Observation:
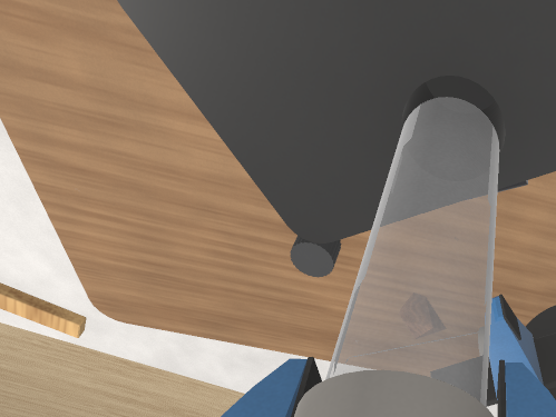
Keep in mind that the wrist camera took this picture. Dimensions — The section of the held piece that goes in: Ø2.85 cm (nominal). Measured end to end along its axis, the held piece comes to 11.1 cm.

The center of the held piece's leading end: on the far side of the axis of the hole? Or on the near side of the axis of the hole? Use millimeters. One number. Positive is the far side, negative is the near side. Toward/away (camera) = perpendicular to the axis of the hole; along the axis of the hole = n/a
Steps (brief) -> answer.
Leading end at (450, 148), hole at (453, 132)
Gap along the axis ≈ 7.6 mm
Pushed straight in, it lands at (452, 135)
Its miss has a component of 3.1 px to the far side
Scale that way ≈ 3.35 px/mm
Offset = 3.1 / 3.35 = 0.9 mm
So: 0.9
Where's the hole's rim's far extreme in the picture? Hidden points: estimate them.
(444, 179)
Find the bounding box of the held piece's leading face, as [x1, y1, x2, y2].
[406, 101, 494, 189]
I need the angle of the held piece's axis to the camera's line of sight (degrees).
27°
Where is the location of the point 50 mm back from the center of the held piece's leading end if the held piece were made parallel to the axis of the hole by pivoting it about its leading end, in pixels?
(430, 254)
